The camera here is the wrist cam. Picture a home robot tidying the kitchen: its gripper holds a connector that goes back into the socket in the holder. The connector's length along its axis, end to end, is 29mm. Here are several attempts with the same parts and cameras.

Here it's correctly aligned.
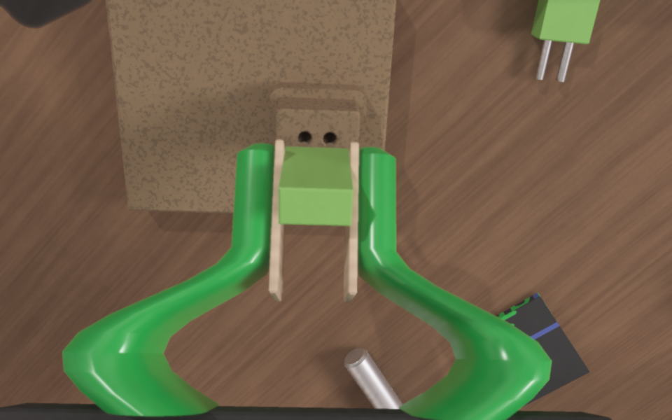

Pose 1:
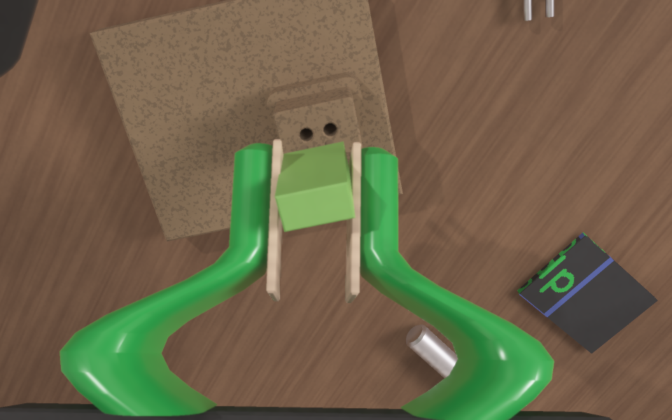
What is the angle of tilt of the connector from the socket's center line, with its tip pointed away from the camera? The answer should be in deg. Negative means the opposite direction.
0
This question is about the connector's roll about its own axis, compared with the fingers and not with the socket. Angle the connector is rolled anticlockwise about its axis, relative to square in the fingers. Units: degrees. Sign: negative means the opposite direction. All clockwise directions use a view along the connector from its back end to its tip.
14
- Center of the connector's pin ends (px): (317, 147)
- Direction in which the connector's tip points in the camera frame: [-0.03, -0.41, 0.91]

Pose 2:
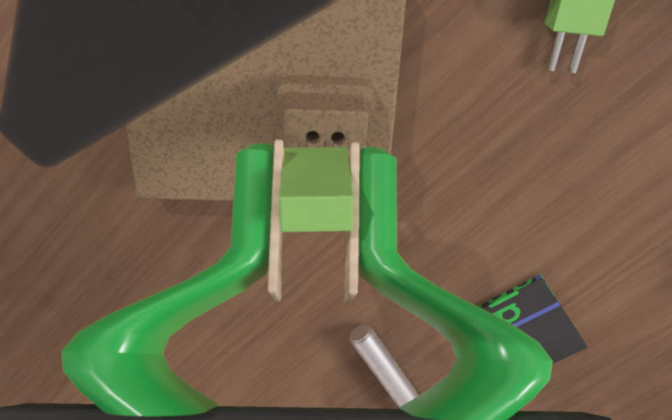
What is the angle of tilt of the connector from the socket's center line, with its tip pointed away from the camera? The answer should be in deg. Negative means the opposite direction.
3
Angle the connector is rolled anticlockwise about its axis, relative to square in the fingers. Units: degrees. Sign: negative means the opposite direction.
2
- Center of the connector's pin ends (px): (315, 144)
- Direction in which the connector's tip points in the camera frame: [-0.04, -0.47, 0.88]

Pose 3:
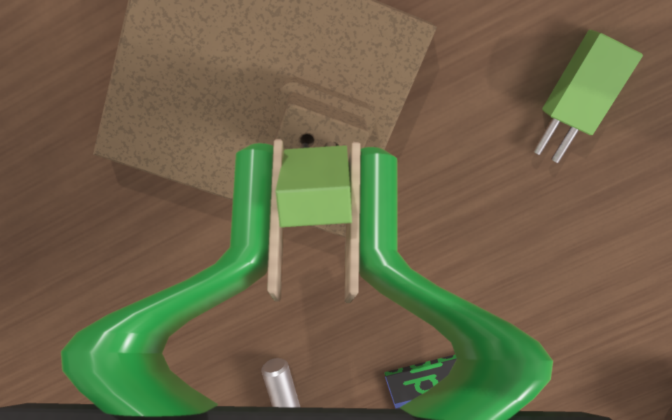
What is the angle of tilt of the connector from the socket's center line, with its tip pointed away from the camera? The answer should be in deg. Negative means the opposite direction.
0
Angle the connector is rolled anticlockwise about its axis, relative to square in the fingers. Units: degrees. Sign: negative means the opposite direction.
6
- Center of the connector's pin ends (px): (318, 147)
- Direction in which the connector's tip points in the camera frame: [-0.01, -0.41, 0.91]
